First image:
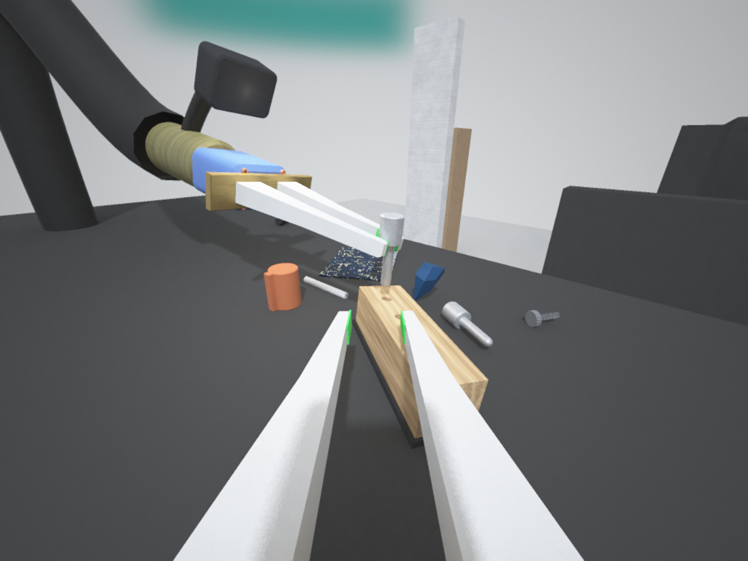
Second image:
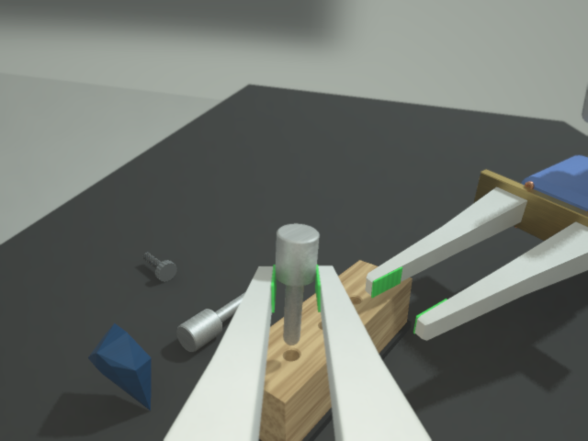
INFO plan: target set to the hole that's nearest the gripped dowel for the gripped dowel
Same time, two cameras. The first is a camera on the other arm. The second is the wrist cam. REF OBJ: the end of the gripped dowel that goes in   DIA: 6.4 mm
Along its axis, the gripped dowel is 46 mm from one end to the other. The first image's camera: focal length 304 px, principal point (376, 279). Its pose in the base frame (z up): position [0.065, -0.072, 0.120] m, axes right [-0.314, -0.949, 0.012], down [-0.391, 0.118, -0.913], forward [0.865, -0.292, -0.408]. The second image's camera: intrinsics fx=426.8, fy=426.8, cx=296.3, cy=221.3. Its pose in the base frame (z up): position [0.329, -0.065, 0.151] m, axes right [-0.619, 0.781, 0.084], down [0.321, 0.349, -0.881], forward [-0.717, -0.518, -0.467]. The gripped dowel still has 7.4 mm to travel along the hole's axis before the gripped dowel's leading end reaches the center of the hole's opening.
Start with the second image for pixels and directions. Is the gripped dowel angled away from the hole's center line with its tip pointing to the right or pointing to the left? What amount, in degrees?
left, 3°

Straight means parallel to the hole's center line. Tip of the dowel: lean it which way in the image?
Right

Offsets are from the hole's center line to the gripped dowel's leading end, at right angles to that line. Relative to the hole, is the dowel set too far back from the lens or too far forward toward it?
Too far forward toward the lens, 2 mm.

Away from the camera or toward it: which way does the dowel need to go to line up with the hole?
away

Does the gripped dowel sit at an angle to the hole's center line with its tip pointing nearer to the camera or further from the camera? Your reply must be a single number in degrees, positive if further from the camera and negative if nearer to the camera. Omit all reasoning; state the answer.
0

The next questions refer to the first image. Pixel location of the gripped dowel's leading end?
(385, 286)

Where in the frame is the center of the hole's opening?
(387, 298)

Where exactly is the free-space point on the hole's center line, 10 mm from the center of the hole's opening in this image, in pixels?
(389, 284)

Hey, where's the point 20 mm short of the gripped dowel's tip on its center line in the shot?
(388, 257)

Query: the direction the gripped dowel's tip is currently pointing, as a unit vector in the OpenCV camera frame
[-0.08, 0.91, 0.42]

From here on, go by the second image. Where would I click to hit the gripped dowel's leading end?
(291, 343)

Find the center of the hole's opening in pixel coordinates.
(291, 354)

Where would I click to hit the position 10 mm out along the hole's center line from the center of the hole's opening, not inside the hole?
(290, 333)

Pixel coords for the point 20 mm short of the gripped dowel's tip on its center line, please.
(293, 298)

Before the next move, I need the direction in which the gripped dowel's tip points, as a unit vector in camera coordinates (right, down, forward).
[-0.05, 0.91, 0.41]

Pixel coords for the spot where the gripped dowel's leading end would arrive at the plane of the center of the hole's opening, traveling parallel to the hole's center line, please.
(291, 358)

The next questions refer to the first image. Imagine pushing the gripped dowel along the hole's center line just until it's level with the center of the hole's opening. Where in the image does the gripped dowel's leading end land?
(383, 297)
